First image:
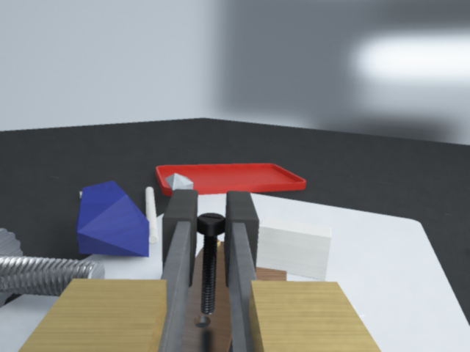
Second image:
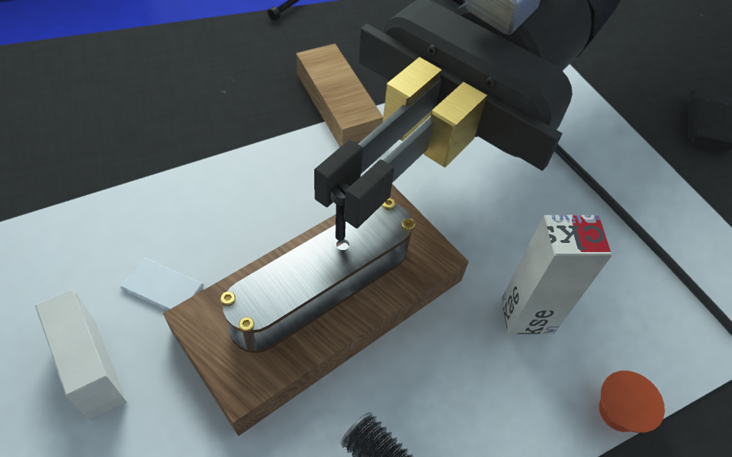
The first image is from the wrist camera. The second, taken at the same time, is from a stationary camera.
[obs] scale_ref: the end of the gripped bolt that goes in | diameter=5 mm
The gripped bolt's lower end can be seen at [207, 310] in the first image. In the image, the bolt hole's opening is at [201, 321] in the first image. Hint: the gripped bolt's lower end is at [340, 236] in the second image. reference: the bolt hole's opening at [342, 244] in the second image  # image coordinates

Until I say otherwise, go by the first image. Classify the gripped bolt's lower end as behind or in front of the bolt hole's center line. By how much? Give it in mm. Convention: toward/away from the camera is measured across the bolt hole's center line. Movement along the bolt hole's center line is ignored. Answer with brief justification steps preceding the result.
The first image: bottom at [207, 310], bolt hole at [201, 321]
The second image: bottom at [340, 236], bolt hole at [342, 244]
Let g be the gap along the axis, d the offset away from the first image's camera, and s the offset to the right in the first image
s ≈ 1.9 mm
In the first image it looks 3.5 mm out along the axis: 0.78 g + 0.63 d - 0.01 s = 3.5
In the second image it looks 3.7 mm out along the axis: 0.55 g - 0.67 d + 0.51 s = 3.7
Solving: g = 4.7 mm, d = -0.2 mm
Answer: In front, 0.2 mm
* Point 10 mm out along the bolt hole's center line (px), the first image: [202, 297]
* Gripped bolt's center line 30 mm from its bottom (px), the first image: [210, 233]
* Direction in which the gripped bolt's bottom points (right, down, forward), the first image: [-0.06, 0.97, 0.25]
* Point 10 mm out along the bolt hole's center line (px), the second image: [343, 232]
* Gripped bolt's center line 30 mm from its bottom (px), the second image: [341, 198]
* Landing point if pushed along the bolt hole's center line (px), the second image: [339, 242]
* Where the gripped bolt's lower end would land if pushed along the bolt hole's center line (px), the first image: [207, 321]
